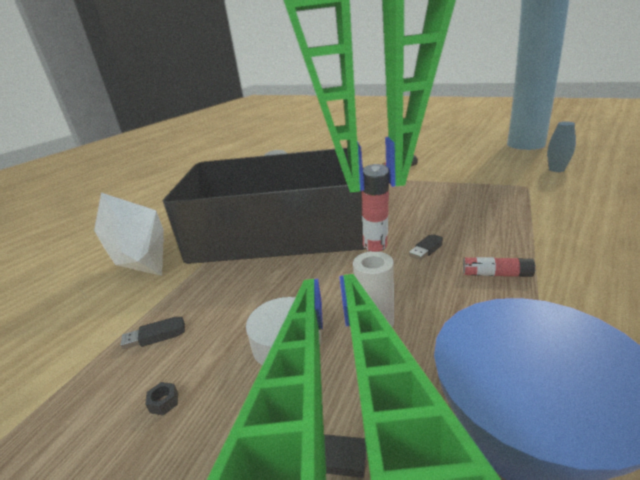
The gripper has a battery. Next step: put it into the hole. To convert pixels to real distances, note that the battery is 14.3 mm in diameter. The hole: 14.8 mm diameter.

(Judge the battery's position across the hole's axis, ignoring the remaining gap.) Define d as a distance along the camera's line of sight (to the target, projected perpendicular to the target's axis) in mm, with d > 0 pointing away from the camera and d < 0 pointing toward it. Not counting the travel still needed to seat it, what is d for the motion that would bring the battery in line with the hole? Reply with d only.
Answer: 9.9

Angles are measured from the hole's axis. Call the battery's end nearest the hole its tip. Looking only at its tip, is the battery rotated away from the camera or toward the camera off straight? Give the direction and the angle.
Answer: Away from the camera, 9°

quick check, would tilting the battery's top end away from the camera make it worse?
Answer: no

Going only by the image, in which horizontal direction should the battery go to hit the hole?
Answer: Leftward

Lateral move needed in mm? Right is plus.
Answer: -1.8 mm

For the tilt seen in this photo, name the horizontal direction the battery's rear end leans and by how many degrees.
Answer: Right, 2°

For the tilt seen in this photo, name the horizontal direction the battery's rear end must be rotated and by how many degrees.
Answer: Left, 2°

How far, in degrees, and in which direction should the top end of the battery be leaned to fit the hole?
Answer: 2° to the left
